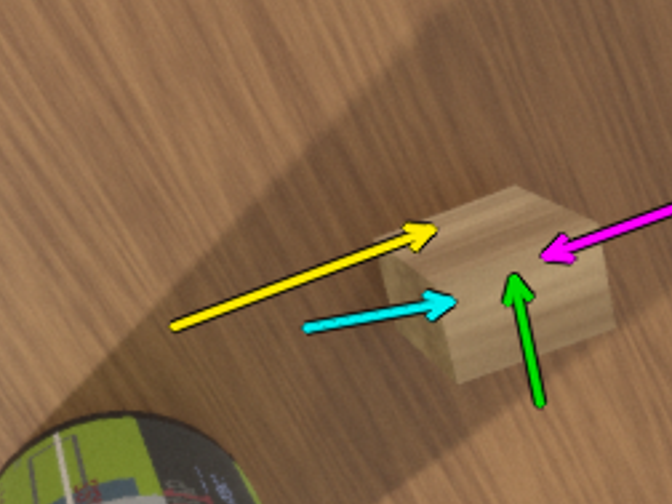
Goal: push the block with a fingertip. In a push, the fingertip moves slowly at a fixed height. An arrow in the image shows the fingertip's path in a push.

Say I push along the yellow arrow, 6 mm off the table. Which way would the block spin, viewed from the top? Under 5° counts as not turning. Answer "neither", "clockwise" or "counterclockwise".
clockwise
